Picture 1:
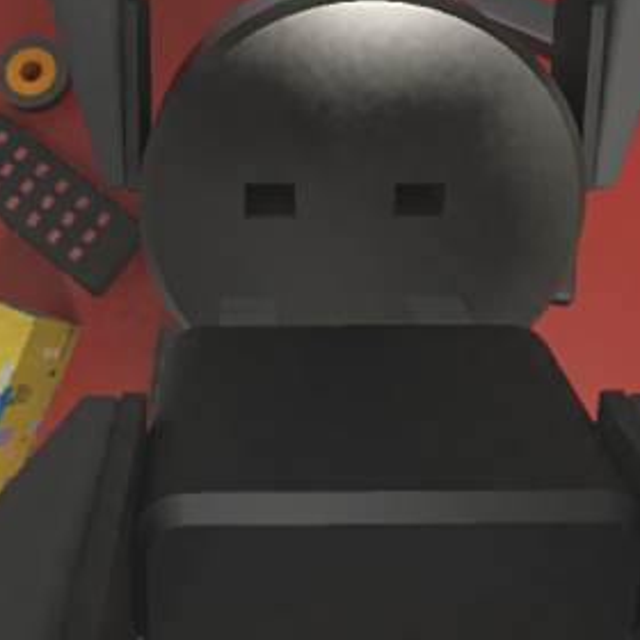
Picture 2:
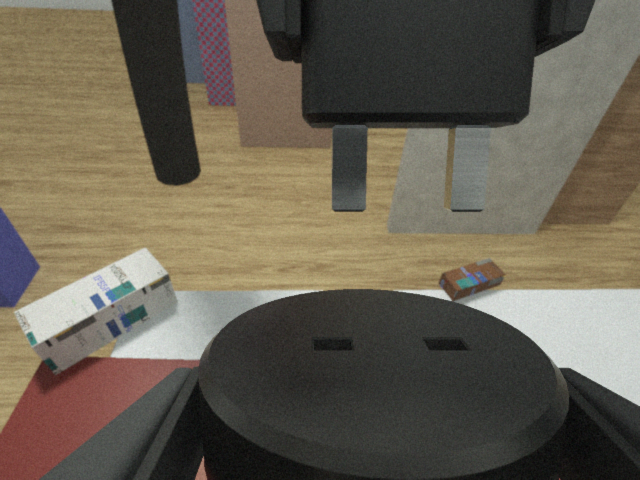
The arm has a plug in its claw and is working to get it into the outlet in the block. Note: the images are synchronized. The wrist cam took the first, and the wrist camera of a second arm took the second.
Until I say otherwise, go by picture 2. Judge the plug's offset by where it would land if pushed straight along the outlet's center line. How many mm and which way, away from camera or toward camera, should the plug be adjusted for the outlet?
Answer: 4.2 mm toward the camera.
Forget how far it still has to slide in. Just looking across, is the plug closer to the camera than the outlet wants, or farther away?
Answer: farther away
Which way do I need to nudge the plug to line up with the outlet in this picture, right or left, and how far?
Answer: Left, 2.2 mm
